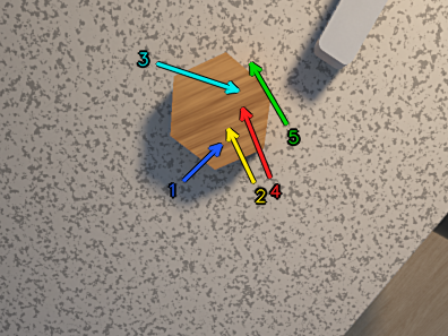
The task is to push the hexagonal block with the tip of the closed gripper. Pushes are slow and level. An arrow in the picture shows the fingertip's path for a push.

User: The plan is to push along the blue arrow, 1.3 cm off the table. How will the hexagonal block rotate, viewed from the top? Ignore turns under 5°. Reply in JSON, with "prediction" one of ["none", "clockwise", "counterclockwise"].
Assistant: {"prediction": "counterclockwise"}
